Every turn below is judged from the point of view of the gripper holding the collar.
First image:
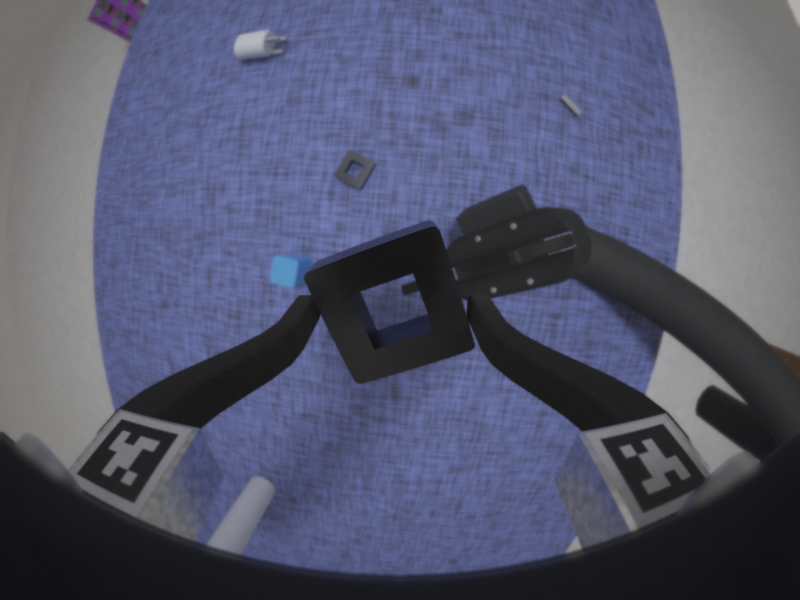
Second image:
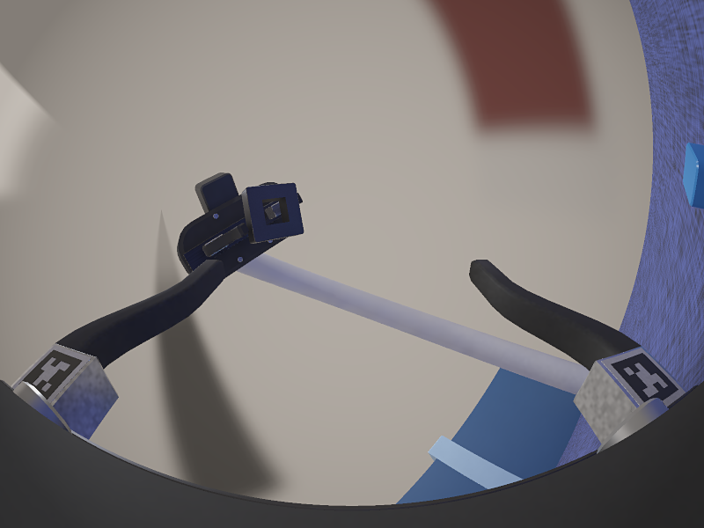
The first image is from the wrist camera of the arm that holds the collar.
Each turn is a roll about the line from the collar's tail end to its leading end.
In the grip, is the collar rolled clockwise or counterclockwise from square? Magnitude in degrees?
20° counterclockwise

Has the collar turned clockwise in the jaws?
No
